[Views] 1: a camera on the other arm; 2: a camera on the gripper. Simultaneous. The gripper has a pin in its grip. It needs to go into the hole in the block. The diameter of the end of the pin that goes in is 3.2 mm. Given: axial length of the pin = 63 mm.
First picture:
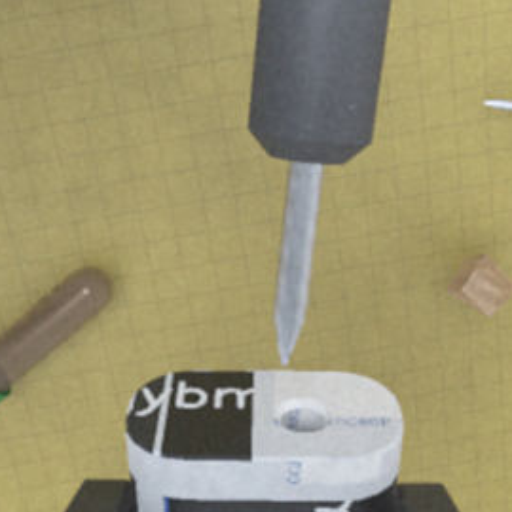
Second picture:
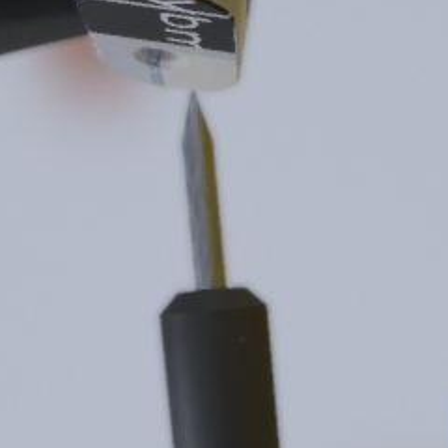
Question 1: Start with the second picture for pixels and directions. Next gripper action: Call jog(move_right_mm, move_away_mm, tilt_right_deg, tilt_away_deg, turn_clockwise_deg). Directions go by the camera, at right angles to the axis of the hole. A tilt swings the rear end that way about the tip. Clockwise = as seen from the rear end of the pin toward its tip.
jog(-3.5, 2.2, -14, -4, 0)
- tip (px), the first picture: (283, 364)
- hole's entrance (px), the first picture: (303, 415)
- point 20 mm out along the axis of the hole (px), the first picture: (311, 211)
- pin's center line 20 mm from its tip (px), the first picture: (308, 146)
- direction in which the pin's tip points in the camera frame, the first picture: [-0.10, 0.94, 0.32]
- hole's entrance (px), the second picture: (160, 59)
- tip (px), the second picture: (192, 91)
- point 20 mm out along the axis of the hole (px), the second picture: (132, 262)
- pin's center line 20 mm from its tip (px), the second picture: (212, 299)
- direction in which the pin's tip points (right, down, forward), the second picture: [-0.09, -0.99, -0.12]
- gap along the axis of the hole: 3.1 mm
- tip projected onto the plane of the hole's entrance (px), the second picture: (197, 58)
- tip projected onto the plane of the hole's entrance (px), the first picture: (283, 392)
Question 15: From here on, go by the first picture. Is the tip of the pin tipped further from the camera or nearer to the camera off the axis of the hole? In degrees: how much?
13.6° nearer
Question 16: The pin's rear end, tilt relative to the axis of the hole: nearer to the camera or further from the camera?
further
